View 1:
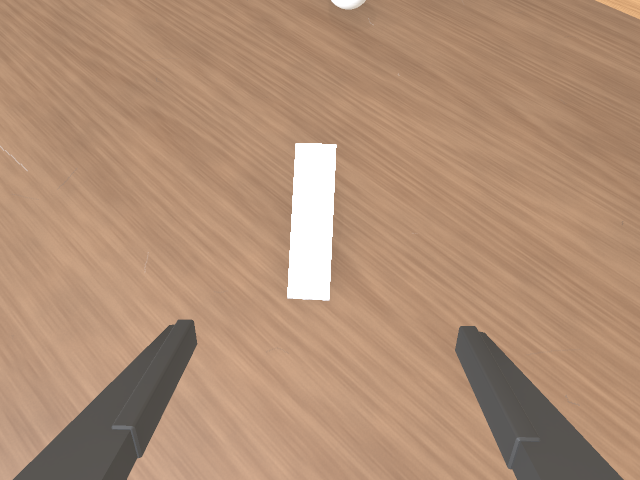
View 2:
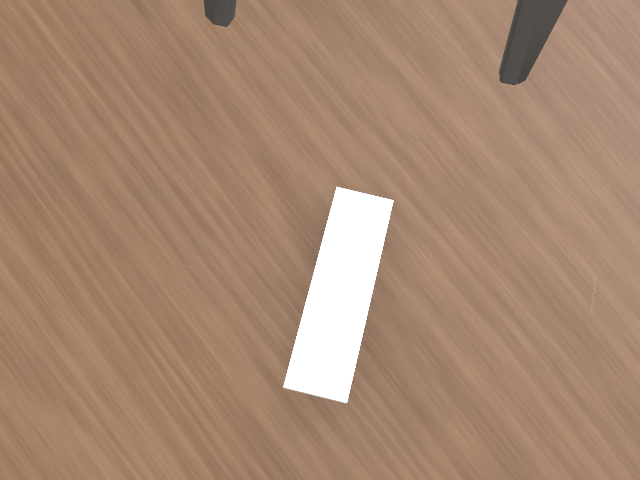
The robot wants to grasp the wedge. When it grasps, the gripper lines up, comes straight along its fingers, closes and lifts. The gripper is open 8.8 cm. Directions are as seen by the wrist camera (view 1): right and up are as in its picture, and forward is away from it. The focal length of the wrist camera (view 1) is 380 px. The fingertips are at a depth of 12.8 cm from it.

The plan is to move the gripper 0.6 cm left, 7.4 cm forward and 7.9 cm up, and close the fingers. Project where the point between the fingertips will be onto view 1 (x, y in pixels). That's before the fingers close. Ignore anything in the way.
(312, 152)

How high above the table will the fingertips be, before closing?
3.4 cm

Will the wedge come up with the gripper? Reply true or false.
false

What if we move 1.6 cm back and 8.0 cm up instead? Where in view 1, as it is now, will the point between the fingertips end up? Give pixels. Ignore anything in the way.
(326, 76)

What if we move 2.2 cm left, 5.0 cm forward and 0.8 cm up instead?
(277, 291)

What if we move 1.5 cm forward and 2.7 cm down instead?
(324, 395)
